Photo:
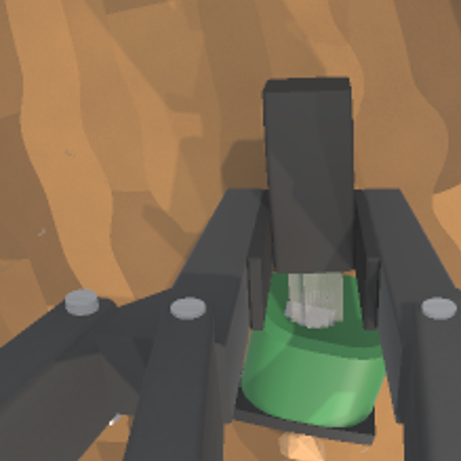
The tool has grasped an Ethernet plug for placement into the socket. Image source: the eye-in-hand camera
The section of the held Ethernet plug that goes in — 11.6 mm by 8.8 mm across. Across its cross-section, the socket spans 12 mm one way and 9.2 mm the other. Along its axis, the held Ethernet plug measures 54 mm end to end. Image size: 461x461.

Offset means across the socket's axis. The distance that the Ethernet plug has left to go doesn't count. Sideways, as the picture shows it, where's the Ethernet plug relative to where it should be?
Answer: Too far right
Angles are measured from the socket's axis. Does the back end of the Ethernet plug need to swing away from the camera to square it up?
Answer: Yes
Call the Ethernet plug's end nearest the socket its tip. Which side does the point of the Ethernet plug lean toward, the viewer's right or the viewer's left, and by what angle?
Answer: The viewer's right, 14.0°
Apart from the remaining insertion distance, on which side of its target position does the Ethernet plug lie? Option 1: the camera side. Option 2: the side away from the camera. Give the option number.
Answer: 1
